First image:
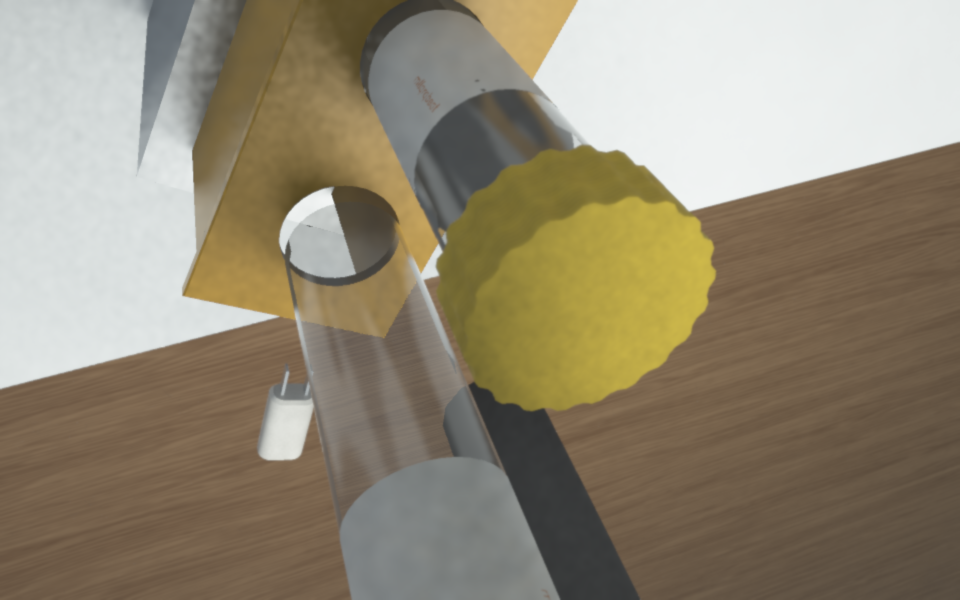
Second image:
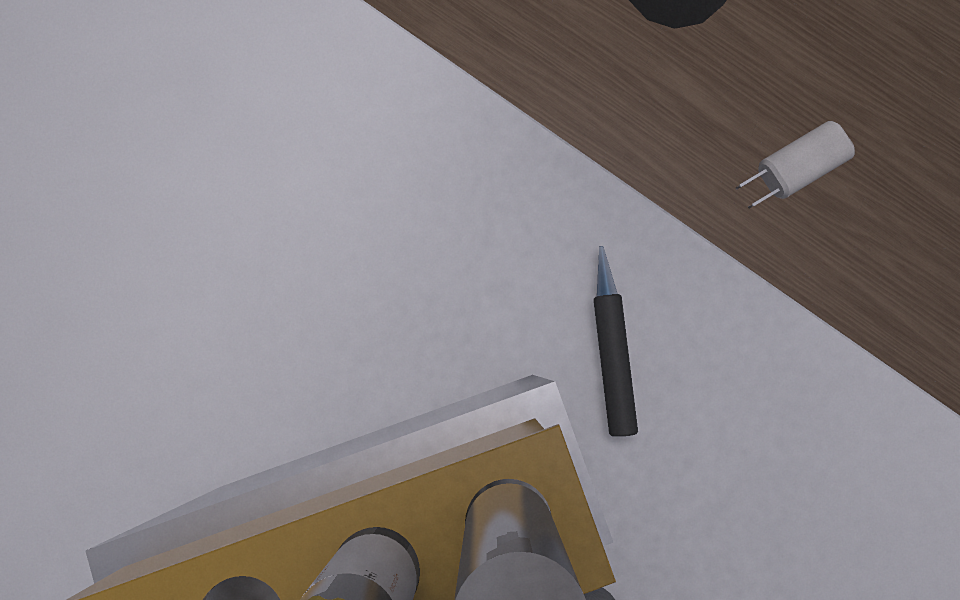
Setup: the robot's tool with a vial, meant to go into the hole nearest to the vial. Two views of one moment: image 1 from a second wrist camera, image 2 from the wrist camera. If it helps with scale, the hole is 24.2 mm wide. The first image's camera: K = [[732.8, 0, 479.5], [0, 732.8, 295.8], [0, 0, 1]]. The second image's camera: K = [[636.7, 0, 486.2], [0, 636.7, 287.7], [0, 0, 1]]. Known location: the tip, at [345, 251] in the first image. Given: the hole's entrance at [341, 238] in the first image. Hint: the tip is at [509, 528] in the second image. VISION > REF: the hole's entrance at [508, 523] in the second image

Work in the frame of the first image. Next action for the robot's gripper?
It's lined up and straight, so guide it straight in.
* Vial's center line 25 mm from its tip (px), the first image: [371, 333]
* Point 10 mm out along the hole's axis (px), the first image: [350, 267]
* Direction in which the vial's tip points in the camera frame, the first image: [-0.31, -0.61, 0.73]
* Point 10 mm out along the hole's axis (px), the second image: [510, 533]
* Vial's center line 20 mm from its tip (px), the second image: [511, 549]
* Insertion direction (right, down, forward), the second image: [0.00, 0.11, 0.99]
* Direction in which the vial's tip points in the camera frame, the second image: [0.00, 0.11, 0.99]
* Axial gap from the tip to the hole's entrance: 5 mm
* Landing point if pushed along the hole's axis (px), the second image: [508, 523]
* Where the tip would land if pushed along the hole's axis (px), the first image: [341, 238]
